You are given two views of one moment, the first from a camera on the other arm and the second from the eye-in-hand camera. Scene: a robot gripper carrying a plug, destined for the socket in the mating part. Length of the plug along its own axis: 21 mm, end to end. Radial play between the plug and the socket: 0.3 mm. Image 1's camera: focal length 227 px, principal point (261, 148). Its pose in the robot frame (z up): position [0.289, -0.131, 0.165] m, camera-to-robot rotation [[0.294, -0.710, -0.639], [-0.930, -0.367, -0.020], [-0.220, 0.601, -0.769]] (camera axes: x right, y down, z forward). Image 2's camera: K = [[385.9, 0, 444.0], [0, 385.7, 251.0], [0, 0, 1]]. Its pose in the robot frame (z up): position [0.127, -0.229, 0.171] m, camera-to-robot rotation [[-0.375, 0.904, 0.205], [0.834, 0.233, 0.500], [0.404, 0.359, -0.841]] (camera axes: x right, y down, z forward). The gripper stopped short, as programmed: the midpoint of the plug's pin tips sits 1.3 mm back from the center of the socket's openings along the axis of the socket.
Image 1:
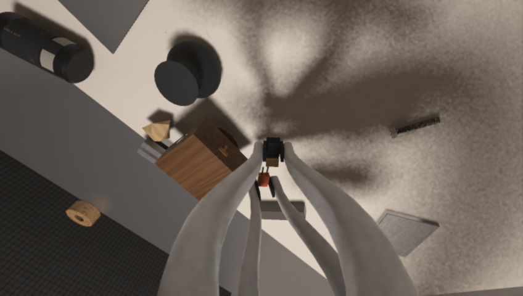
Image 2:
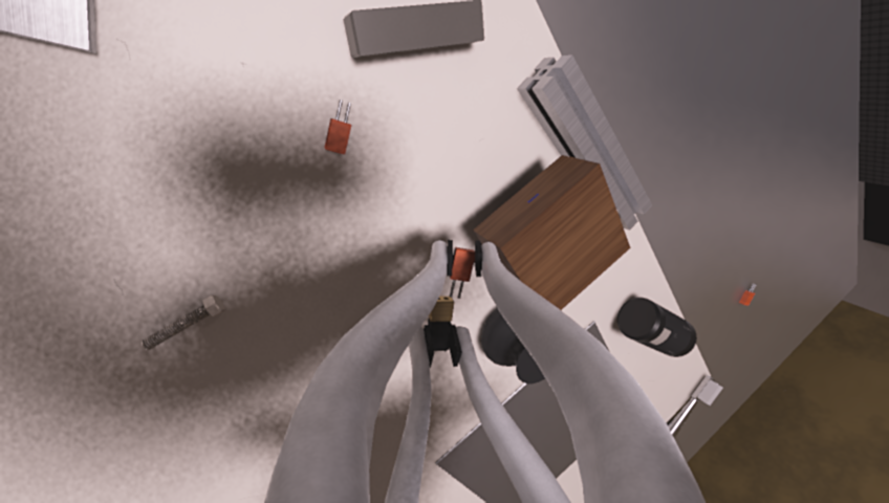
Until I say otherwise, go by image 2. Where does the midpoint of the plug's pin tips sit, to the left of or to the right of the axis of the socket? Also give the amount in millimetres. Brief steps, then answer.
Tip at (454, 297), socket at (442, 298)
Gap along the axis ≈ 1.3 mm
Pushed straight in, it lands at (454, 300)
Its miss has a component of 12.1 px to the right
Scale that way ≈ 2.44 px/mm
Offset = 12.1 / 2.44 = 5.0 mm
So: 5.0 mm right
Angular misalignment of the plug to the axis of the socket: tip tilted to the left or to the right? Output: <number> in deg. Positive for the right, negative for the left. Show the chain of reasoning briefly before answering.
Tip at (454, 297)
20 mm back along its center line: (465, 250)
If it were straight, that would be at (460, 250)
The difference has a component of 5.0 px to the right
At about 2.54 px/mm, that's 5.0 / 2.54 = 2.0 mm
Its back end leans asin(2.0 / 20) = 6° that way, so its tip points to the left
So: -6
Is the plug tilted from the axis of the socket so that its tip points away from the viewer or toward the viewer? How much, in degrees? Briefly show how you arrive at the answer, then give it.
Tip at (454, 297)
20 mm back along its center line: (465, 250)
If it were straight, that would be at (460, 250)
The difference has a component of 1.1 px away from the viewer
At about 0.75 px/mm, that's 1.1 / 0.75 = 1.5 mm
Its back end leans asin(1.5 / 20) = 4° that way, so its tip points toward the viewer
So: 4° toward
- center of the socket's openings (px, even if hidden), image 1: (272, 164)
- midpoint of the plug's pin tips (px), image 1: (265, 167)
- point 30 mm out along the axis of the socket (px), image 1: (270, 190)
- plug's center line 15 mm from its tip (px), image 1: (263, 180)
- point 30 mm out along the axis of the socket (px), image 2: (450, 227)
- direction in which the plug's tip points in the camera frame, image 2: [-0.20, 0.95, 0.23]
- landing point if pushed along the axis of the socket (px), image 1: (265, 166)
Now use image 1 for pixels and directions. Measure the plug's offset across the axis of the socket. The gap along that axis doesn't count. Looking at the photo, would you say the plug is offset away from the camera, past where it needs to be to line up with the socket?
No
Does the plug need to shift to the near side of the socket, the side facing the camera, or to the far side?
far
